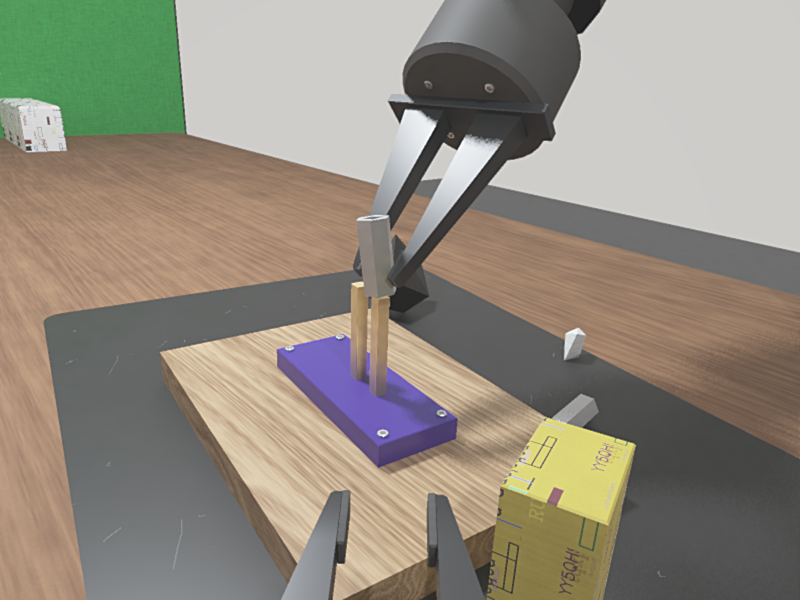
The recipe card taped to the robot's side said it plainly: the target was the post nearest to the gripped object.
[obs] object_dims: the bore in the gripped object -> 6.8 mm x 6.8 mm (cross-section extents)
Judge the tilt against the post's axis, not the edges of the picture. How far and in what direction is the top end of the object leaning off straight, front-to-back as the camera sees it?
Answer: 5° away from the camera
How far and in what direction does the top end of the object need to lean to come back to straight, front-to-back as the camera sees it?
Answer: 5° toward the camera
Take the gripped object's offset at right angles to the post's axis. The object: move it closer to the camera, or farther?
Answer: Farther
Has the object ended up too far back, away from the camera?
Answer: No
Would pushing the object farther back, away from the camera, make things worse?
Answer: No
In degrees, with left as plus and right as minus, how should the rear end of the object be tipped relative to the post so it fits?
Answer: -7°
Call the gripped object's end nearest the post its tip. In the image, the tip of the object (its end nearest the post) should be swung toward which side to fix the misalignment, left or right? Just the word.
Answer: left
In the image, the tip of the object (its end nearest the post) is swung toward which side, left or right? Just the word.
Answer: right
